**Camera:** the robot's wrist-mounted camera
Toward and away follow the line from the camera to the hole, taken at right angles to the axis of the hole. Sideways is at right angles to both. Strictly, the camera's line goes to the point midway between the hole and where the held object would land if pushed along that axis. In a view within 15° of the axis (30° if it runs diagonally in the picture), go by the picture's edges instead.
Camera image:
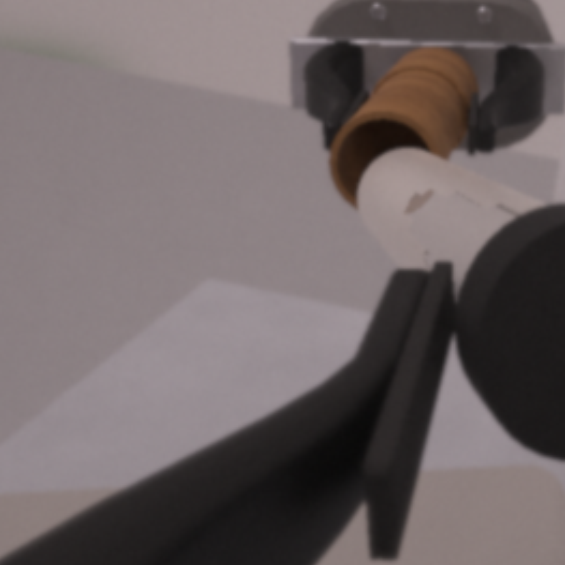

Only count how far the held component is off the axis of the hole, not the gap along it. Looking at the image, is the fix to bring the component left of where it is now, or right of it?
The fix is to bring it left.

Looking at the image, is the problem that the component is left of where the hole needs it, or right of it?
It's right of it.

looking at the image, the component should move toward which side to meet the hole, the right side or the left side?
the left side

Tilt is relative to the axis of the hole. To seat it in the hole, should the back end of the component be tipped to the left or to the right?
left

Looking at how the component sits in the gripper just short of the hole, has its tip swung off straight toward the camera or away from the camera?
Its tip has swung 22° away from the camera.

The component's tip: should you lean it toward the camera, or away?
toward
